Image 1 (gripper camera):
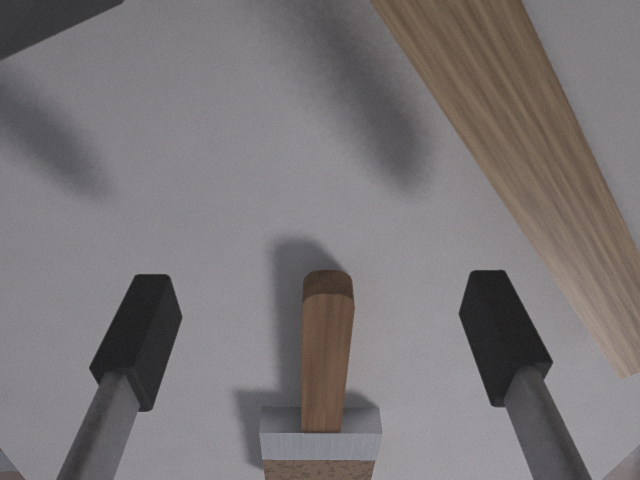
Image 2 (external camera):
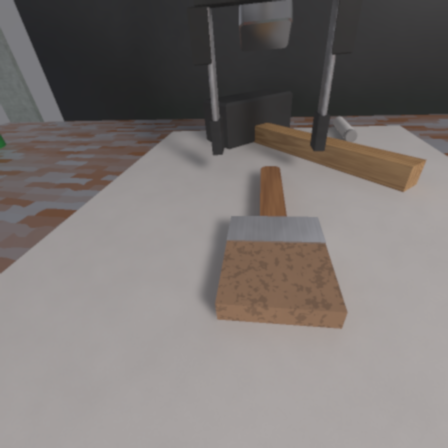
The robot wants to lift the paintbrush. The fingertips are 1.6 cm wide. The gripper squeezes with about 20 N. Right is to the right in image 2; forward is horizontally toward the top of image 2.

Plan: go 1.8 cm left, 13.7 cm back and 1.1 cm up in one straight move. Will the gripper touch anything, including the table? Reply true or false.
false
